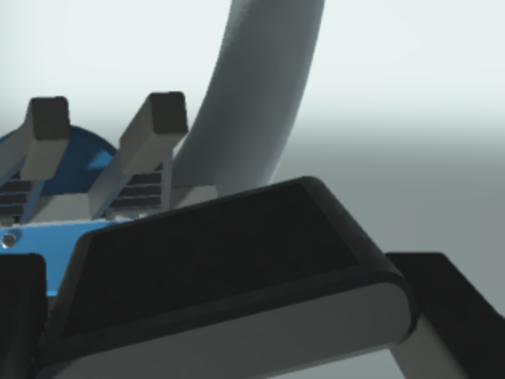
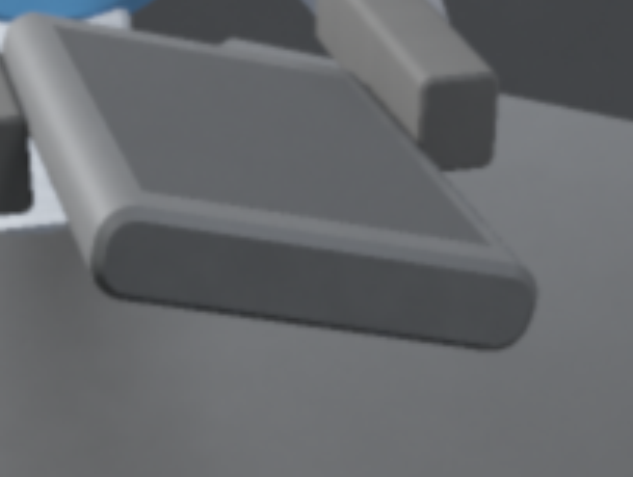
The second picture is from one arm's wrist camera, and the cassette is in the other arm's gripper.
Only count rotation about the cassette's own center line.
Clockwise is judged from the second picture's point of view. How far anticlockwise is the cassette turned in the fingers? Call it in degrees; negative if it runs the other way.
-14.5
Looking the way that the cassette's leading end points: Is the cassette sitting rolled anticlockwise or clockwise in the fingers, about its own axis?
Anticlockwise
